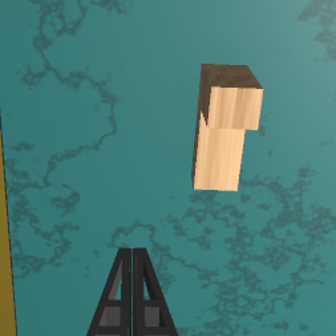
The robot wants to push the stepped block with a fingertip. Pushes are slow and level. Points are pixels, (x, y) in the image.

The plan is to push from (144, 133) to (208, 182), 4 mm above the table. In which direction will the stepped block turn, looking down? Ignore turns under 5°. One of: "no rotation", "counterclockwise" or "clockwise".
counterclockwise
